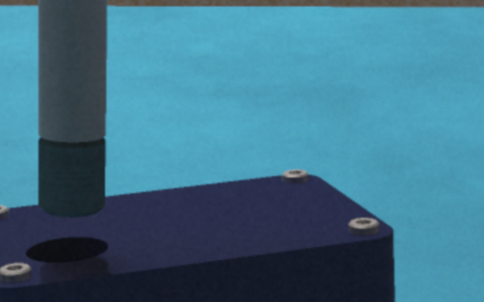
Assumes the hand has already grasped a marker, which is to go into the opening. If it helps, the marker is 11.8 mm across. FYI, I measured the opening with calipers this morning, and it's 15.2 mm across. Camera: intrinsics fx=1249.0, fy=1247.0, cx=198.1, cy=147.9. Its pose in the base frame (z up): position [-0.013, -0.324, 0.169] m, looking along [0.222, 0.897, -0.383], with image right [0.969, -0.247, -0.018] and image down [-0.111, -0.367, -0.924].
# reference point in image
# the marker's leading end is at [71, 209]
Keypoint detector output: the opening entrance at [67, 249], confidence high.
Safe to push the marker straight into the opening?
No. Tilt the marker's rear end 5.0° to the left, pivoting on its leading end. Move the marker 1.4 mm to the left and 5.9 mm away from the viewer. Then push it straight in.
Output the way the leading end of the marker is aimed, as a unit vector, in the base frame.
[-0.08, -0.14, -0.99]
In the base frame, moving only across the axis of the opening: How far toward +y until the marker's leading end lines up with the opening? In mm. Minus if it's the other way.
5.9
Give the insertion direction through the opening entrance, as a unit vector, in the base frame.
[0.00, -0.17, -0.99]
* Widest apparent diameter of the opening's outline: 83 px
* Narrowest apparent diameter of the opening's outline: 25 px
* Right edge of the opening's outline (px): [108, 245]
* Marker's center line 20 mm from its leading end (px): [72, 99]
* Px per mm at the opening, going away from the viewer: 1.6
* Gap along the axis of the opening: 9.1 mm
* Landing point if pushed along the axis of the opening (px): [75, 258]
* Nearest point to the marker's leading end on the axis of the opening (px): [63, 201]
